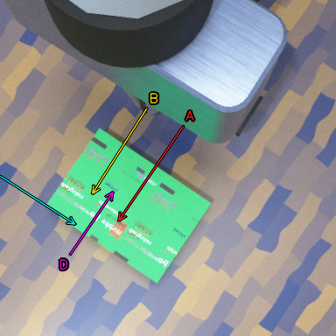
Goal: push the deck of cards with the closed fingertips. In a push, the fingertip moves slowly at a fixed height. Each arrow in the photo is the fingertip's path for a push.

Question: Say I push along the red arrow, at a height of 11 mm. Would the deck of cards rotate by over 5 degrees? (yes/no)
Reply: no
